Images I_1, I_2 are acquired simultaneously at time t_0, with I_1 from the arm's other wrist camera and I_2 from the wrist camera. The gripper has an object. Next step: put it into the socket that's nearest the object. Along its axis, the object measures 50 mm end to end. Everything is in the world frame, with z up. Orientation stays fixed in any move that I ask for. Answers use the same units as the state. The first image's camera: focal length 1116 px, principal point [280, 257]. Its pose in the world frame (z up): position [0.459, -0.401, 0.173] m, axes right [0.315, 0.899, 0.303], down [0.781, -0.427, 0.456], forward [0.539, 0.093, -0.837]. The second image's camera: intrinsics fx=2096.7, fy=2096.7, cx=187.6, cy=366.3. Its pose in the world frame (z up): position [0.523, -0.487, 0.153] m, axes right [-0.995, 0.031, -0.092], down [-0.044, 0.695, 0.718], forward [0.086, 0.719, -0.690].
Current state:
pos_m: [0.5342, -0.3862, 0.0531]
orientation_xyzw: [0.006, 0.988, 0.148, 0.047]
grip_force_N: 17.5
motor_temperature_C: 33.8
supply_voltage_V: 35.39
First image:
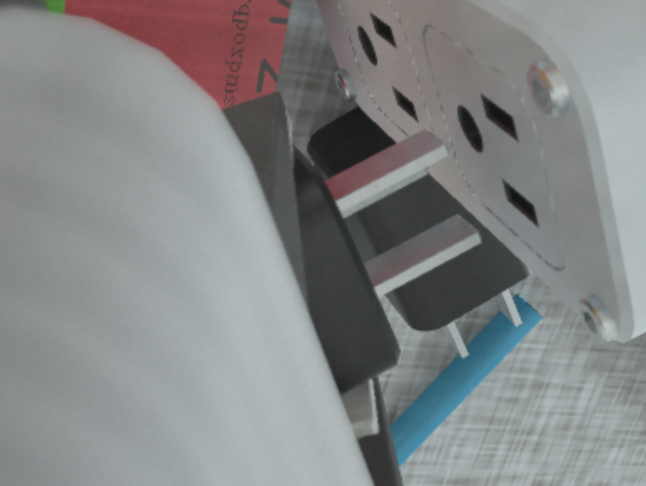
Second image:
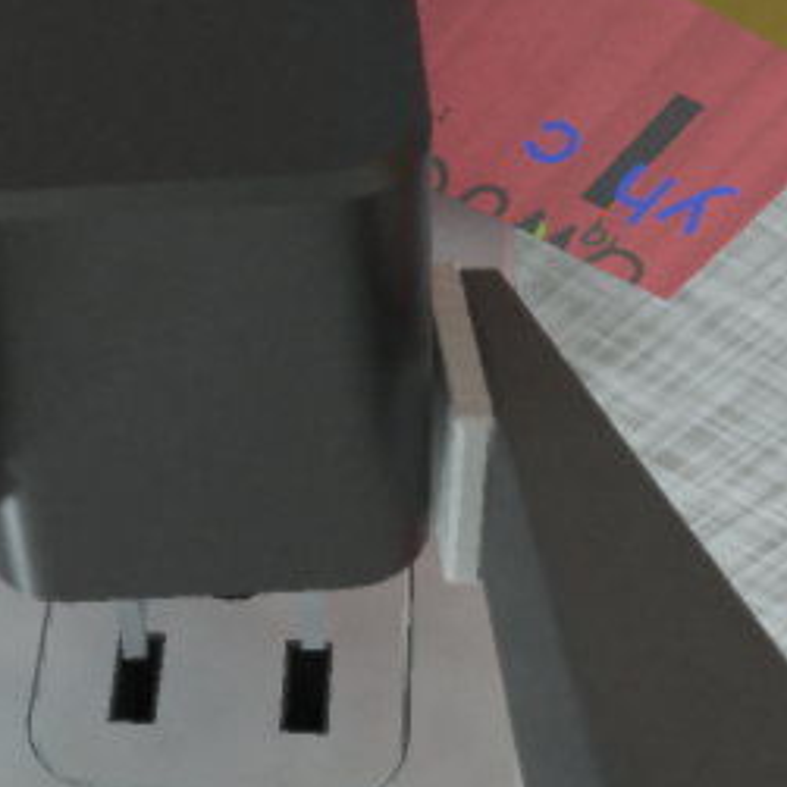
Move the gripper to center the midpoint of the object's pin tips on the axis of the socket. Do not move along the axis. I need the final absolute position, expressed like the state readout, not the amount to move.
[0.5341, -0.3862, 0.0531]
